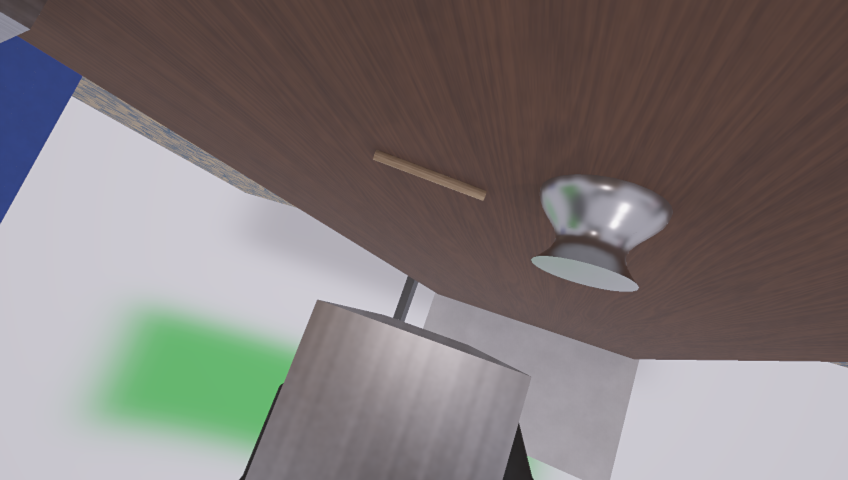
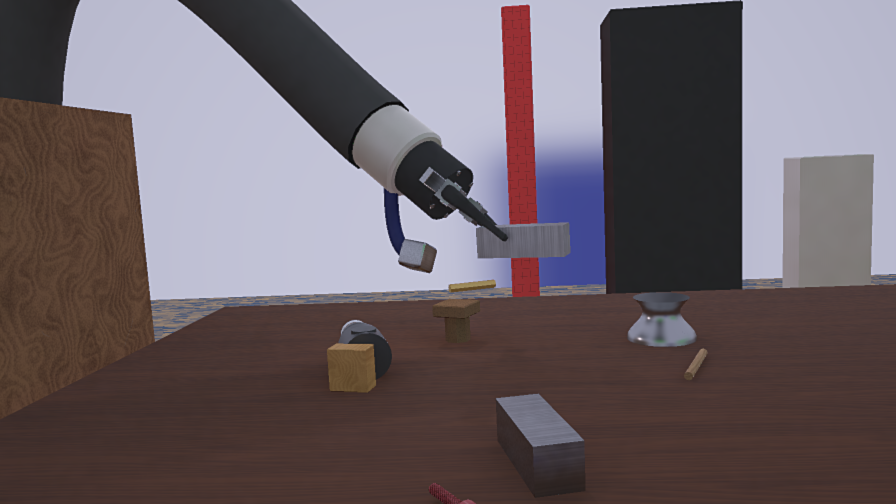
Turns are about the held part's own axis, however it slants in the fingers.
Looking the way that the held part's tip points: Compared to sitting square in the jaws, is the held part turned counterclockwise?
no
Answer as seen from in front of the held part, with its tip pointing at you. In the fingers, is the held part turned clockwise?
no
